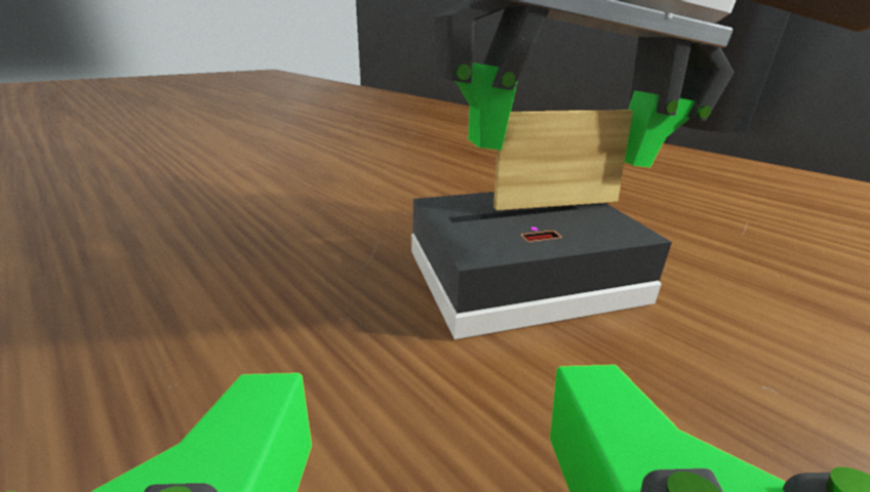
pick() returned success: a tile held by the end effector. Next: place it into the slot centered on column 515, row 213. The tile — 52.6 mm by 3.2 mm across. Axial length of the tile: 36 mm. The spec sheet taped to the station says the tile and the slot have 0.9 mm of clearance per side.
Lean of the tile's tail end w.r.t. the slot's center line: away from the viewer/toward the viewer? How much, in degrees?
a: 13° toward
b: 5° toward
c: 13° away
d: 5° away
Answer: d
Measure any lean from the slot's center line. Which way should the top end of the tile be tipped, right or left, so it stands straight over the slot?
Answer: It should be tipped right.
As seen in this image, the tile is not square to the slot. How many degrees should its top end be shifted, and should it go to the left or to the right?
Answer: 3 degrees, to the right
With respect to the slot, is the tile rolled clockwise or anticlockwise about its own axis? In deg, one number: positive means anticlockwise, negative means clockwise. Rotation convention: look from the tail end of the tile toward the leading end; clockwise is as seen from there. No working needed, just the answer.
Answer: -3
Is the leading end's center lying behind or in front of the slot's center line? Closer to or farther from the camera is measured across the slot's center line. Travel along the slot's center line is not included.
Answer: behind
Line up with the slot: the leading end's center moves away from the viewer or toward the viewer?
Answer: toward
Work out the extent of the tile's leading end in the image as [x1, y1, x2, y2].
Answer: [493, 199, 617, 210]
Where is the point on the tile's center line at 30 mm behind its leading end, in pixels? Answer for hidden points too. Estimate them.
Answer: (565, 128)
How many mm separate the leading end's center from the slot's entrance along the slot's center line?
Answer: 2.0 mm
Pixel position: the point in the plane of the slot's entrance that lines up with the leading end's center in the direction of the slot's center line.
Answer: (556, 209)
